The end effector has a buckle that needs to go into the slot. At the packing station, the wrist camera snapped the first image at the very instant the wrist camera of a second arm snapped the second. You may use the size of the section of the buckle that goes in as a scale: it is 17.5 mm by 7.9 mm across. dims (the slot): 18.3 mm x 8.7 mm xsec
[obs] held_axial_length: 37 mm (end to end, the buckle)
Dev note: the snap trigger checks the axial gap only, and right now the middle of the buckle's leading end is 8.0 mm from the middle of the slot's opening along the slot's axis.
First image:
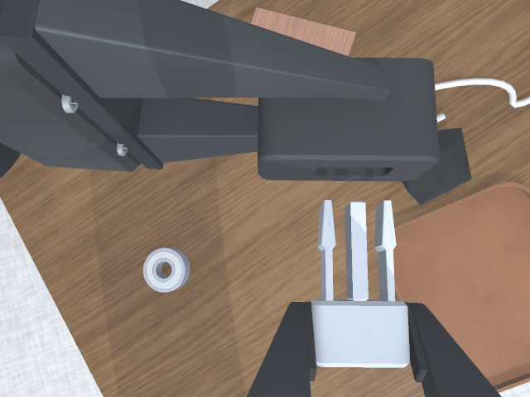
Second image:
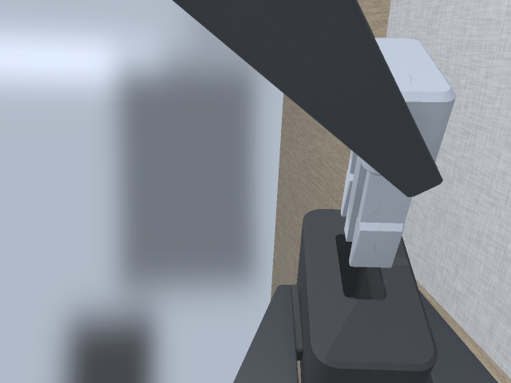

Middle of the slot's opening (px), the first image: (352, 171)
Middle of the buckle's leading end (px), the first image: (354, 203)
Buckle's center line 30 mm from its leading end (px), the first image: (358, 330)
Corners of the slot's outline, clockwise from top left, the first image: (317, 166), (394, 167), (385, 176), (313, 175)
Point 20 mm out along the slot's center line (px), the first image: (355, 252)
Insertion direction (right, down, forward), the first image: [0.01, -0.98, 0.18]
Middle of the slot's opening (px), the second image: (359, 264)
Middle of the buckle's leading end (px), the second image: (364, 237)
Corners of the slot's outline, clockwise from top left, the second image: (334, 233), (372, 234), (388, 300), (344, 298)
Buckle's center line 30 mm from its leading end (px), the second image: (394, 105)
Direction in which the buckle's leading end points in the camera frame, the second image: [0.00, 0.77, 0.63]
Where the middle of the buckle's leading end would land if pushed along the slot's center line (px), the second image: (358, 263)
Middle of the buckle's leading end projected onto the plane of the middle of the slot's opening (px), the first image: (353, 171)

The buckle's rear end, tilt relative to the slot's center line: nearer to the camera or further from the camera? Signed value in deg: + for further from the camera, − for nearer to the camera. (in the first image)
0.0

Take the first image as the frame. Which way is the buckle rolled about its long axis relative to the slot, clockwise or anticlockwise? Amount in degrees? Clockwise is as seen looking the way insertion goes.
0.0 degrees
